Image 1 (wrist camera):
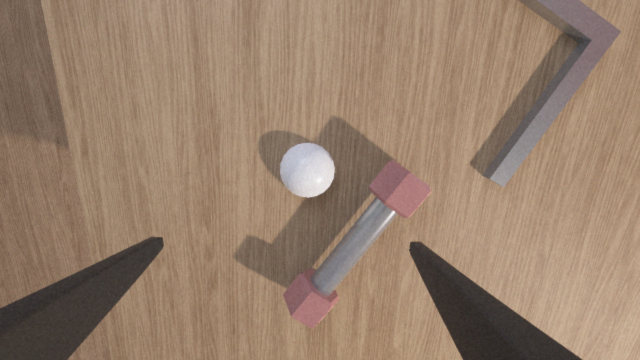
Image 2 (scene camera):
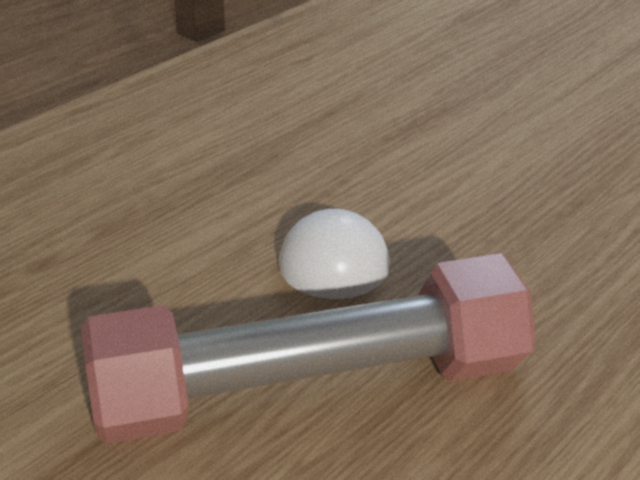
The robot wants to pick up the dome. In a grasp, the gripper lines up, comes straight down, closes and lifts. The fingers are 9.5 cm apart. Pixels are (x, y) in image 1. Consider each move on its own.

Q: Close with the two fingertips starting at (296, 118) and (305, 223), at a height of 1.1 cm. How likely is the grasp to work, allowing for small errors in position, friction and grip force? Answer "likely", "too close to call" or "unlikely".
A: too close to call

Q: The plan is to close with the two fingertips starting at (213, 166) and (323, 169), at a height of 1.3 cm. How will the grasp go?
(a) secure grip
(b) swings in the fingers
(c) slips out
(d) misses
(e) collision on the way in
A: e
